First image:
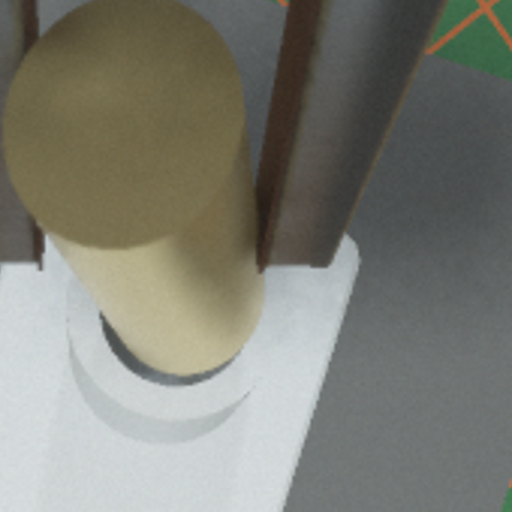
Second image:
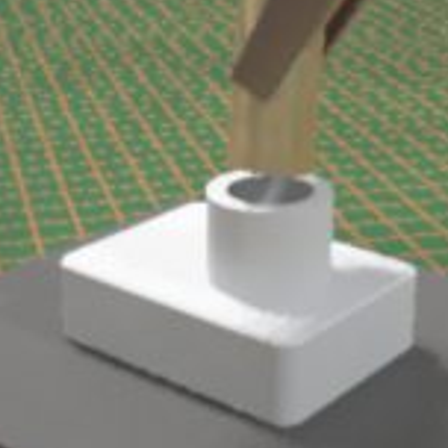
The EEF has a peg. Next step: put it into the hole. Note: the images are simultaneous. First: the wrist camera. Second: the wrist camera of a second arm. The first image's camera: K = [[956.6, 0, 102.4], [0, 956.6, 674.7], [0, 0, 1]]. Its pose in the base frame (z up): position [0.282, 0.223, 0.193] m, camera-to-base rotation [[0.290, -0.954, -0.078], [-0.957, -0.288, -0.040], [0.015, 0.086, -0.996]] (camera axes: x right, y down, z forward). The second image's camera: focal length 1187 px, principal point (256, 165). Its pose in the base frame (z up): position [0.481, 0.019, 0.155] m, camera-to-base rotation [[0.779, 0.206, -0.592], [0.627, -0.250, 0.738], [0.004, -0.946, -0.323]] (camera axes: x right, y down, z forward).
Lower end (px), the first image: (187, 295)
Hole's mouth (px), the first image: (176, 307)
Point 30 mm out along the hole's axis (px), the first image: (203, 220)
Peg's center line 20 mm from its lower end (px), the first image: (165, 239)
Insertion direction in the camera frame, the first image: [-0.02, -0.09, 1.00]
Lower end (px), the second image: (269, 169)
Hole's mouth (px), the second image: (270, 189)
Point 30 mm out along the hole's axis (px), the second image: (271, 63)
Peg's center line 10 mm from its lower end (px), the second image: (272, 126)
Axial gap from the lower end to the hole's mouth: 5.2 mm
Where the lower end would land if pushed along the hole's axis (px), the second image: (268, 190)
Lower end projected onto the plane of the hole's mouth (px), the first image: (183, 307)

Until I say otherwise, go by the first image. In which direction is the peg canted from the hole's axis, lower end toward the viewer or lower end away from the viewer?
Away

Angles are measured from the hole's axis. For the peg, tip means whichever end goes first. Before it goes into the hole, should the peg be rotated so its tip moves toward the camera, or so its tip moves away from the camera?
It should be rotated so its tip moves toward the camera.

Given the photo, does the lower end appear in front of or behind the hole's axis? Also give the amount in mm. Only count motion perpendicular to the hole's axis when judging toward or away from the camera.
Behind, 0.3 mm

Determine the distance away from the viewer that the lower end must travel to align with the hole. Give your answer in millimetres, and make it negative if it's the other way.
-0.3

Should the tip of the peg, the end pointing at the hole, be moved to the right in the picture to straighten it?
No

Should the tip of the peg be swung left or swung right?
It should be swung left.

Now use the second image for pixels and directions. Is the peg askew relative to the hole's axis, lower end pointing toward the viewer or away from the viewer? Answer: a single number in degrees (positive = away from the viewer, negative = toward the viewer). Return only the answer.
-12

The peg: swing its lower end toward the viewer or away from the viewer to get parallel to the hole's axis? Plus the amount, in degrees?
Away, 12°
